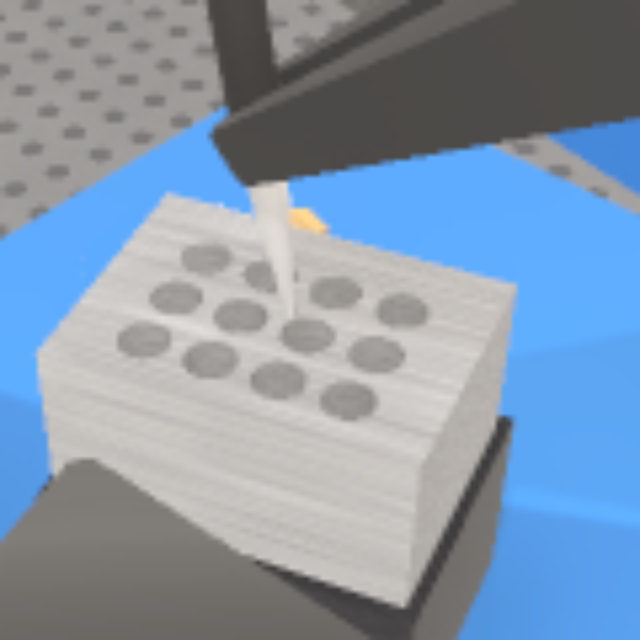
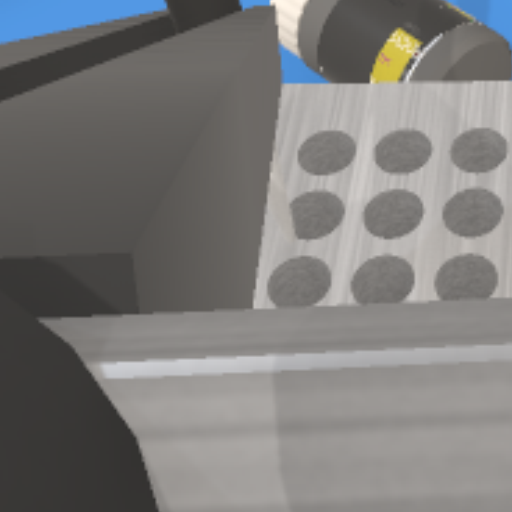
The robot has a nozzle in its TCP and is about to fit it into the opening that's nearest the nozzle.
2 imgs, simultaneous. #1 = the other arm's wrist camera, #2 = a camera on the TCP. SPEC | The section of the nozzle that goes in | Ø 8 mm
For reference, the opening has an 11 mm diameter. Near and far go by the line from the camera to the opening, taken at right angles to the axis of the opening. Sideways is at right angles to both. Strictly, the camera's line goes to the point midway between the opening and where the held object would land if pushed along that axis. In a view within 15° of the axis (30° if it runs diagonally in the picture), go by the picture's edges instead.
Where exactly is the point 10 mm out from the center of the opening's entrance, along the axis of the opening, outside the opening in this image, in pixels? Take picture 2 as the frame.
[287, 249]
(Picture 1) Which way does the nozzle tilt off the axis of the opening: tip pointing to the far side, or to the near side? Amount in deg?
far side, 1°
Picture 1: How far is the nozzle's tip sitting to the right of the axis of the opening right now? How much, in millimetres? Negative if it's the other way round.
2.1
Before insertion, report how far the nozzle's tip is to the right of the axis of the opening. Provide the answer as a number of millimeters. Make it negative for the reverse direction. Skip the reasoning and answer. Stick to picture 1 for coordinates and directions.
2.1
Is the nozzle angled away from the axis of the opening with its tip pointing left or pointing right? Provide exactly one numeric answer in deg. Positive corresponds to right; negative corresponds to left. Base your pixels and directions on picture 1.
8
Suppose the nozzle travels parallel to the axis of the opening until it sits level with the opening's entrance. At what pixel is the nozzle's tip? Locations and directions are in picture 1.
[289, 375]
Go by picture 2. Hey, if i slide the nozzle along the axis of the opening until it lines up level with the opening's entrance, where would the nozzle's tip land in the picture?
[309, 290]
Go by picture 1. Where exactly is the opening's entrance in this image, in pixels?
[278, 380]
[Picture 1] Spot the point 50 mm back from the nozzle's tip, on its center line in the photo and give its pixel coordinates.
[249, 79]
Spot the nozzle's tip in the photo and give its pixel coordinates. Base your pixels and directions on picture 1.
[290, 315]
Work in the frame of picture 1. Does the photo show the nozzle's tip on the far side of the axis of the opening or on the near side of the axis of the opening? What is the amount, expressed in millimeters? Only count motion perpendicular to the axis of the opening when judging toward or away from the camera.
far side, 1.3 mm
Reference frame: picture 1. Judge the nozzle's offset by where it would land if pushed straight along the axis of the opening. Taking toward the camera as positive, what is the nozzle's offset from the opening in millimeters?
-1.3 mm
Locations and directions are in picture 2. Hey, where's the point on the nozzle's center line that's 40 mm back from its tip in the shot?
[221, 49]
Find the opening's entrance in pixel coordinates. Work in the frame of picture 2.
[299, 283]
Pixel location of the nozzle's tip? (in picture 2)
[291, 239]
